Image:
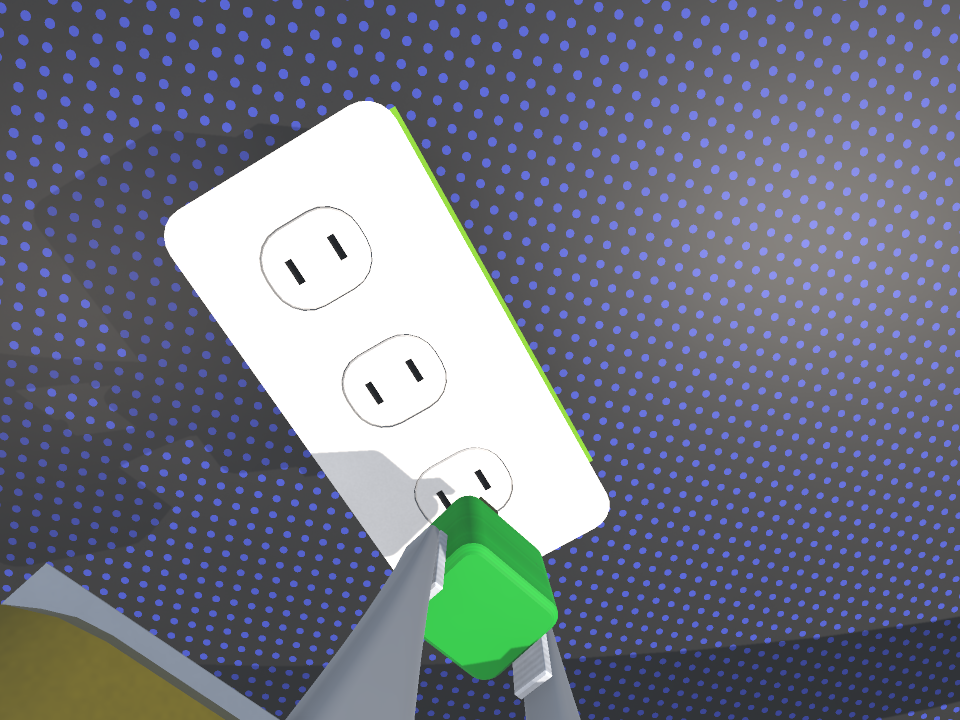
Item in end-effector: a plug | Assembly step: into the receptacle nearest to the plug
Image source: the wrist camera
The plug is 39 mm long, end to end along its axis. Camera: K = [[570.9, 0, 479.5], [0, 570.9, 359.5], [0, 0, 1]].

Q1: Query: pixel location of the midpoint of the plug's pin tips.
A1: [470, 520]
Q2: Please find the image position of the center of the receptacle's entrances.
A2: [463, 490]
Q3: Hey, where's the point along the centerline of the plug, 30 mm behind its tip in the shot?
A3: [477, 591]
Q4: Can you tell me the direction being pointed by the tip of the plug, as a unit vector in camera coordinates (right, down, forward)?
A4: [-0.06, -0.25, 0.97]
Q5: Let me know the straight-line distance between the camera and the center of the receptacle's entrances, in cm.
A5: 17.0 cm
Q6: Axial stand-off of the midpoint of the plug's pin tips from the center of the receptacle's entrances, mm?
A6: 12.5 mm
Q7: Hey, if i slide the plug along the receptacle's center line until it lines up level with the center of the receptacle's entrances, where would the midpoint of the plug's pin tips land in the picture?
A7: [468, 498]
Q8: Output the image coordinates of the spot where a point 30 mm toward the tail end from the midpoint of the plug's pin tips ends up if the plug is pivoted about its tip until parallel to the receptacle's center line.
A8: [477, 591]
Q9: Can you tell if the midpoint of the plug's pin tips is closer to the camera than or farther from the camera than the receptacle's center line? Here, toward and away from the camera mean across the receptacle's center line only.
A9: farther
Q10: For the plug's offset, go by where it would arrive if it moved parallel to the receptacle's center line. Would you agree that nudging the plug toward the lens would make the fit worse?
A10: No
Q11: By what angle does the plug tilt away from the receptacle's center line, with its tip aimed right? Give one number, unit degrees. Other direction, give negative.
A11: 0
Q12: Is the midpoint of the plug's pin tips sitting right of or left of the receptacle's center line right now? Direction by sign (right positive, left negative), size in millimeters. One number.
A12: 1.2
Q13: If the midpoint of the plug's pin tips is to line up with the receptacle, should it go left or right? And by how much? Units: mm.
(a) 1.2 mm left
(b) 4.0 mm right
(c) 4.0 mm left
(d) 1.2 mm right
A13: a
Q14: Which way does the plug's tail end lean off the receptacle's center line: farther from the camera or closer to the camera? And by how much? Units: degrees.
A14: 0 degrees
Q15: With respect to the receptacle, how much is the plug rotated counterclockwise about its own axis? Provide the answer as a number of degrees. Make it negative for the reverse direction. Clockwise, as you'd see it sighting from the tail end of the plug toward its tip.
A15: 16
